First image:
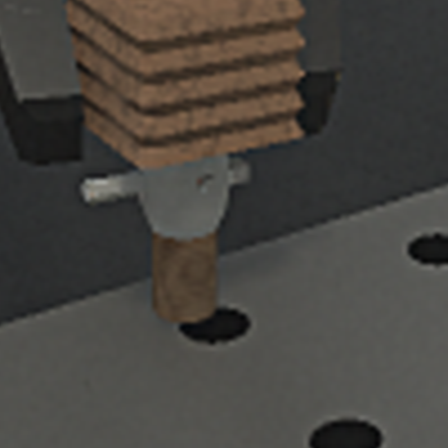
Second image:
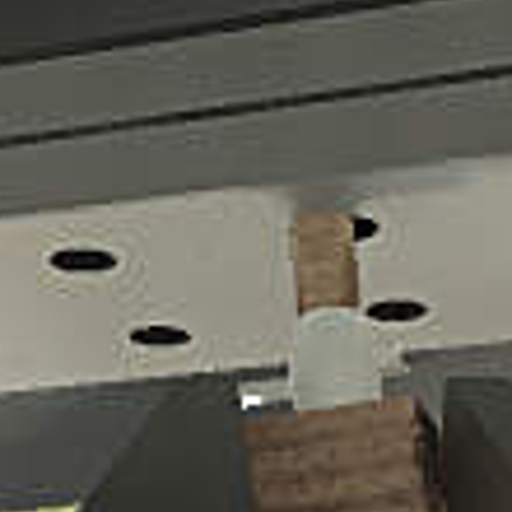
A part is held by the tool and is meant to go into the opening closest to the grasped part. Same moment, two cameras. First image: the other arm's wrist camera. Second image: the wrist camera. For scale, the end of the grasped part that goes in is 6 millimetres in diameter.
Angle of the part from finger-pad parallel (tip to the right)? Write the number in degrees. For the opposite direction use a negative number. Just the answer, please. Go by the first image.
-3
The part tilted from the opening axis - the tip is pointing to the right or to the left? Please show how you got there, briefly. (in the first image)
Tip at (185, 309)
30 mm back along its center line: (183, 31)
If it were straight, that would be at (168, 38)
The difference has a component of 15.4 px to the right
At about 11.41 px/mm, that's 15.4 / 11.41 = 1.3 mm
Its tail end leans asin(1.3 / 30) = 2° that way, so its tip points to the left
Answer: Left
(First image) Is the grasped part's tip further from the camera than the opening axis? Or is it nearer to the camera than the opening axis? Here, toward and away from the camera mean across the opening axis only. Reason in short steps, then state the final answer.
The first image: tip at (185, 309), opening at (215, 325)
The second image: tip at (321, 225), opening at (343, 229)
Let g be the gap along the axis, d the offset away from the first image's camera, and s the offset to the right in the first image
s ≈ -2.8 mm
In the first image it looks 1.8 mm out along the axis: 0.84 g + 0.55 d = 1.8
In the second image it looks -0.4 mm out along the axis: 0.92 g - 0.37 d + 0.1 s = -0.4
Solving: g = 0.7 mm, d = 2.2 mm
Answer: Further
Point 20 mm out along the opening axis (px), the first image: (205, 150)
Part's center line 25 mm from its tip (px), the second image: (345, 483)
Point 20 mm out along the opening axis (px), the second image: (351, 433)
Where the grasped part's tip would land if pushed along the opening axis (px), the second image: (320, 218)
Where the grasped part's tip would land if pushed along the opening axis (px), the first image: (185, 315)
